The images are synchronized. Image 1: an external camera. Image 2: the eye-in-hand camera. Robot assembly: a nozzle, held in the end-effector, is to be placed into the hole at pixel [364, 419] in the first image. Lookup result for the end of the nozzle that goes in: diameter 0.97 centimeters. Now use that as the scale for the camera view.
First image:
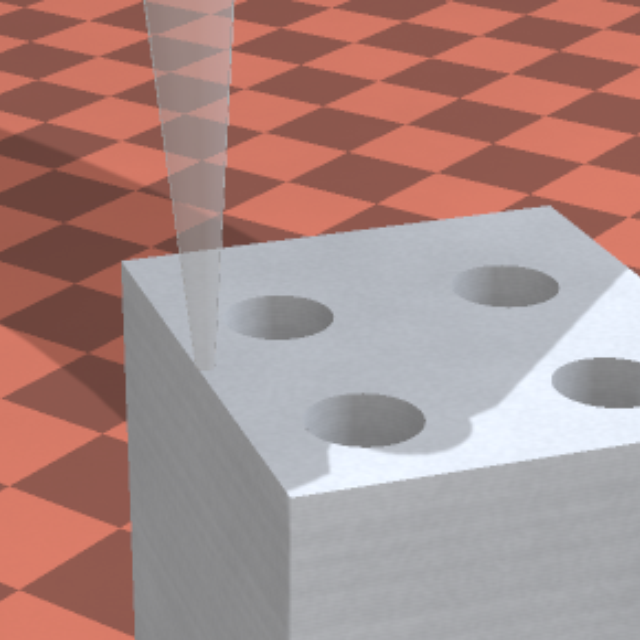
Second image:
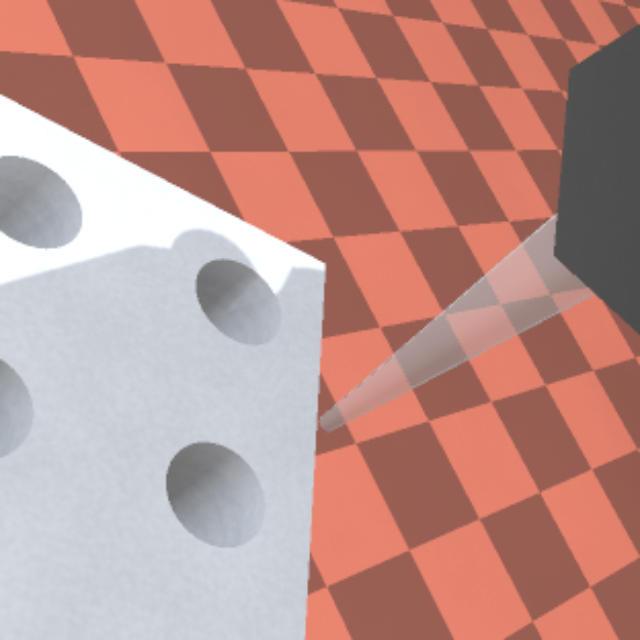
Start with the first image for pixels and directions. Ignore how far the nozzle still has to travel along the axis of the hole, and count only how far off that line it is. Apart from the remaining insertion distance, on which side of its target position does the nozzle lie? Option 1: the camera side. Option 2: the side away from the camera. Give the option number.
2
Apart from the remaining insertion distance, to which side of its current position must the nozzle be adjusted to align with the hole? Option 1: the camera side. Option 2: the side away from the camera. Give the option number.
1
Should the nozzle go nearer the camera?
Yes
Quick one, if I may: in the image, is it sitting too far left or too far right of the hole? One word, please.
left
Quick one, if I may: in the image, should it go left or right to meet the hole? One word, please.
right
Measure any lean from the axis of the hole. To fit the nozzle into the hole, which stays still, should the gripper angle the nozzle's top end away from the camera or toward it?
Angle the top end 3 degrees toward the camera.
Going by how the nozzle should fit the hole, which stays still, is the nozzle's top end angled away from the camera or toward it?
The top end is angled 3 degrees away from the camera.
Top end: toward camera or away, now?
away
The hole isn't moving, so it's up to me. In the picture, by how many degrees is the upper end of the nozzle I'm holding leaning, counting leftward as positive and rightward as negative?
2°
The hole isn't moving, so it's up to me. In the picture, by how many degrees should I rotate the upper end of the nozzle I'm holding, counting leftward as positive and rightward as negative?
-2°
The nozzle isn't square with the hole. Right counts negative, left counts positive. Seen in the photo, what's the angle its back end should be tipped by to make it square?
-2°
